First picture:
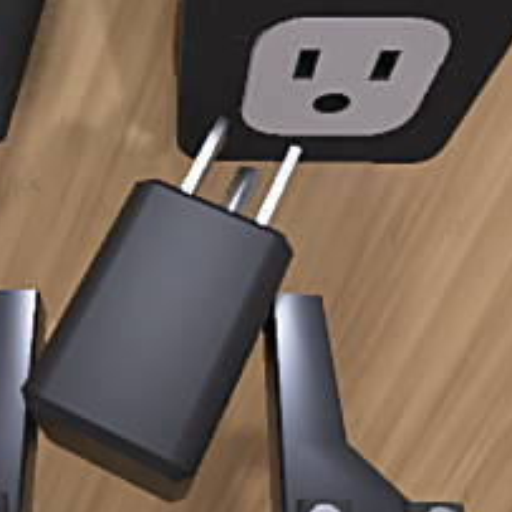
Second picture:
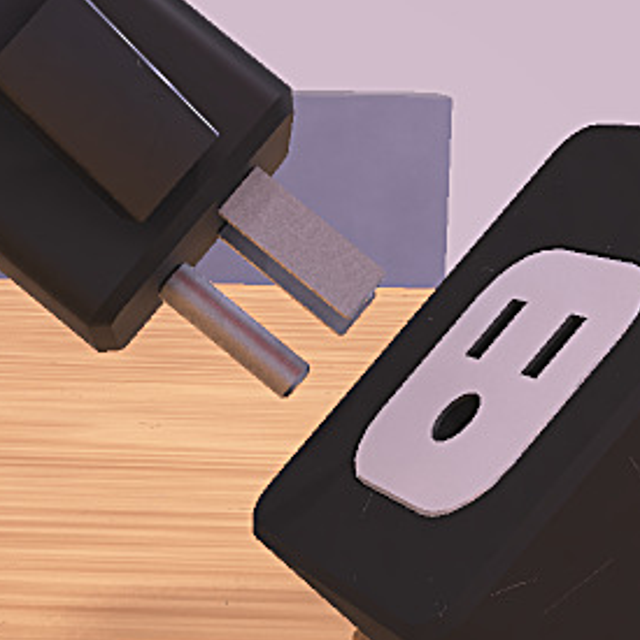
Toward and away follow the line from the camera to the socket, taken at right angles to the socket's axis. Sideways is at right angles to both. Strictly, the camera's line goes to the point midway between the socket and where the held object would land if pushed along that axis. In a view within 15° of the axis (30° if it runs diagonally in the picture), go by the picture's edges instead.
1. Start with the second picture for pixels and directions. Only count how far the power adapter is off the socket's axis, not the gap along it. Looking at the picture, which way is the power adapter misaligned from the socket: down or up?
Down
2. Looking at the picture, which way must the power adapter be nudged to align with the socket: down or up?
Up
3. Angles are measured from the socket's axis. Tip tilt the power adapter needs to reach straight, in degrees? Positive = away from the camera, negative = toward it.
+25°
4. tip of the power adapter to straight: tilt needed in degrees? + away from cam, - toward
+25°
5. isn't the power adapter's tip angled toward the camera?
yes
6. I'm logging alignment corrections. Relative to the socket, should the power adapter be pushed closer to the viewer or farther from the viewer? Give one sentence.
It should be pushed closer to the viewer.
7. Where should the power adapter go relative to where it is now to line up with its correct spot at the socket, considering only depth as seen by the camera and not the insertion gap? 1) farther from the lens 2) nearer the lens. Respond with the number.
2
